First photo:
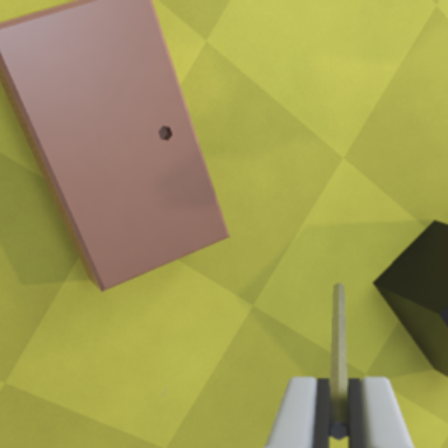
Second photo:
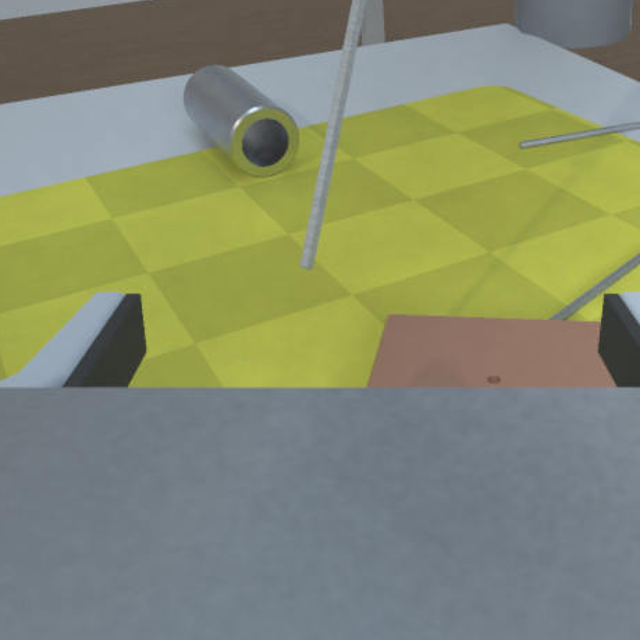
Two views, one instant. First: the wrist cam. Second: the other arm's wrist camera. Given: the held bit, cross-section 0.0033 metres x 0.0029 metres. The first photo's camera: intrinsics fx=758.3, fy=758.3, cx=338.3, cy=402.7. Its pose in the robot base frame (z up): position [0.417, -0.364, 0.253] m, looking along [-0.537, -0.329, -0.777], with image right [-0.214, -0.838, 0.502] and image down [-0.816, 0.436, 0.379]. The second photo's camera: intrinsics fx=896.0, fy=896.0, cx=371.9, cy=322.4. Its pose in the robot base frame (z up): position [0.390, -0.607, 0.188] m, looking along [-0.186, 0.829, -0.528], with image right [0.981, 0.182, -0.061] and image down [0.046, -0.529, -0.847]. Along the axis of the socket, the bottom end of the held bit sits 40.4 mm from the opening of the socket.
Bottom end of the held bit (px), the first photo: (338, 288)
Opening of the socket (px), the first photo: (165, 133)
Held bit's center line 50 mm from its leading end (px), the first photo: (338, 356)
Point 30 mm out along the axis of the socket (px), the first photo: (208, 146)
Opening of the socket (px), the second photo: (493, 379)
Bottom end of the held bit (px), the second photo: (306, 268)
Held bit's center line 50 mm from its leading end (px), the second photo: (351, 41)
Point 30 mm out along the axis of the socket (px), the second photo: (495, 276)
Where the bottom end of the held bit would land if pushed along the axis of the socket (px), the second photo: (322, 413)
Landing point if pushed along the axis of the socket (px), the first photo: (269, 252)

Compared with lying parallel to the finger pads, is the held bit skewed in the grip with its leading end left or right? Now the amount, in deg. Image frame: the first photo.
0.0 deg

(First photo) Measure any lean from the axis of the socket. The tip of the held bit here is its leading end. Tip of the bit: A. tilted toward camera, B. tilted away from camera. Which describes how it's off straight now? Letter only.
B

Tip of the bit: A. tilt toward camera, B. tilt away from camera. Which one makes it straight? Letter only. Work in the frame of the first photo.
A

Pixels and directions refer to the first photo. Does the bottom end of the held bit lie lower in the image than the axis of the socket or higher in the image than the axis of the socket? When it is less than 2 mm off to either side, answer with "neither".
Lower

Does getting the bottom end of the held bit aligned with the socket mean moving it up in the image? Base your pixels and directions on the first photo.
Yes

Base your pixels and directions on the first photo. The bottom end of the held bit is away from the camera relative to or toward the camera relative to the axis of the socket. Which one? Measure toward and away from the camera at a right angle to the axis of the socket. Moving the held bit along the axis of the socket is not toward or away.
Away

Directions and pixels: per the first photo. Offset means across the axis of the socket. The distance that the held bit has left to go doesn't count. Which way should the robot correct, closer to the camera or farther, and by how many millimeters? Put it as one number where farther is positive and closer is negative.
-40.4 mm
